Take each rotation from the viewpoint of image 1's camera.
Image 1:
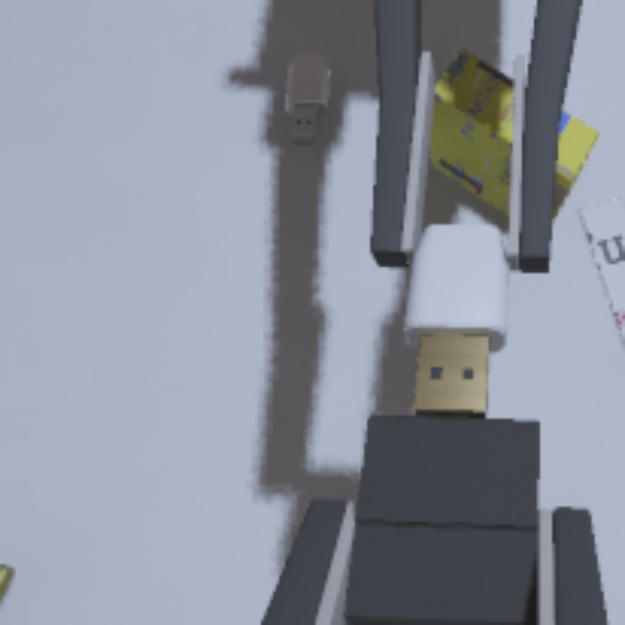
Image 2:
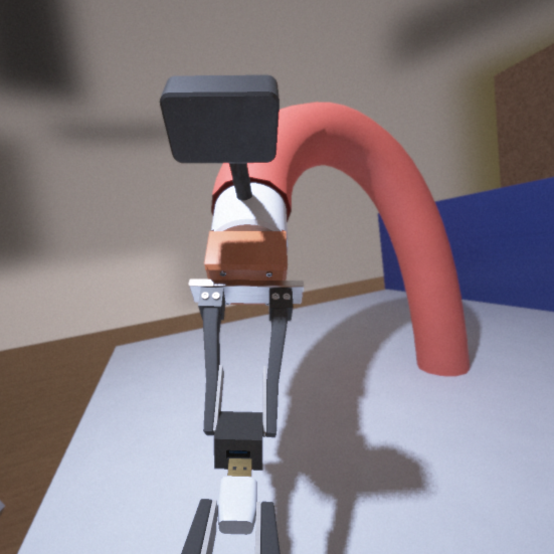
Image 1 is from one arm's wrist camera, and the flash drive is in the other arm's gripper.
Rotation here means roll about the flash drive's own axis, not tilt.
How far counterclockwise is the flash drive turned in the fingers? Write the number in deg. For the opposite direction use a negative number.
0
